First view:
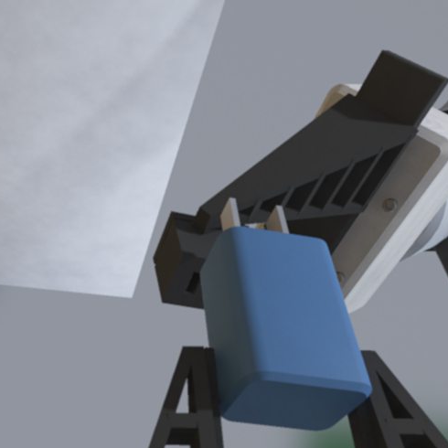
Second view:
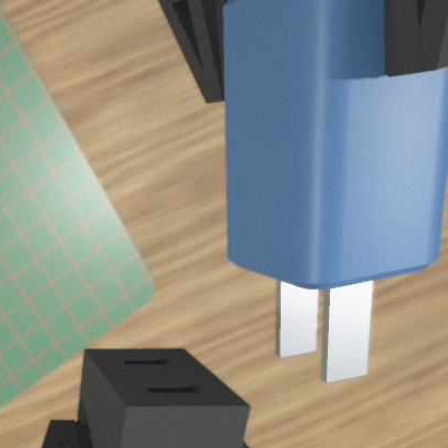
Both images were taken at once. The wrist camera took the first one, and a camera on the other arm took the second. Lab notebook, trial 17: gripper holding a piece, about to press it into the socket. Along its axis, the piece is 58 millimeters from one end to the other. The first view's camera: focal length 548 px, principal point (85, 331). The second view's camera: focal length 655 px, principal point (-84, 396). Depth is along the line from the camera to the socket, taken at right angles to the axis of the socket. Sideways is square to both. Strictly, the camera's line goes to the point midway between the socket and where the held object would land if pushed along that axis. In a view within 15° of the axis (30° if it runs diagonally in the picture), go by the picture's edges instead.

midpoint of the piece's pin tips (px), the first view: (250, 210)
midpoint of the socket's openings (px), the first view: (213, 286)
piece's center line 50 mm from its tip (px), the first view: (284, 372)
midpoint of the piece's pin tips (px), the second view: (318, 366)
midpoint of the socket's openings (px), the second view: (158, 374)
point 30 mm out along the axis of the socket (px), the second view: (186, 185)
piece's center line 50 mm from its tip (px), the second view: (329, 33)
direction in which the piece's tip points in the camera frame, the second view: [0.19, 0.91, 0.36]
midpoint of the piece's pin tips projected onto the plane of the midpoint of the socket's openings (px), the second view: (316, 371)
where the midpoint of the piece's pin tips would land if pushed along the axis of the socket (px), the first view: (249, 208)
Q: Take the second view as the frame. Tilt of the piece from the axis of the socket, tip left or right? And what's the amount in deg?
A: right, 10°
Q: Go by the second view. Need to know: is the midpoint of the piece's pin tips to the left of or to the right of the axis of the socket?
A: right
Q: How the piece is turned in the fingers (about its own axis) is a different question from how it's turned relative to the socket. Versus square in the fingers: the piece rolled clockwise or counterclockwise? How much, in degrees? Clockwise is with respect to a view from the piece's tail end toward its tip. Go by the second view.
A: clockwise, 10°
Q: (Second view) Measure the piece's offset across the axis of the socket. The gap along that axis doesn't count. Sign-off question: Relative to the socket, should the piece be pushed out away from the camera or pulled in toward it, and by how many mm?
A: In toward the camera, 13.4 mm
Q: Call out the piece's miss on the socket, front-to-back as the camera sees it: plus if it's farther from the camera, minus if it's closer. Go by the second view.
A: +13.4 mm
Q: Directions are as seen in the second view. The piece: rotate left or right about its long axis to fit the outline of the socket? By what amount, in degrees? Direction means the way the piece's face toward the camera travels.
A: left, 3°
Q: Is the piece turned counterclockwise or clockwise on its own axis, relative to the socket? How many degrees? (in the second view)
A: counterclockwise, 3°
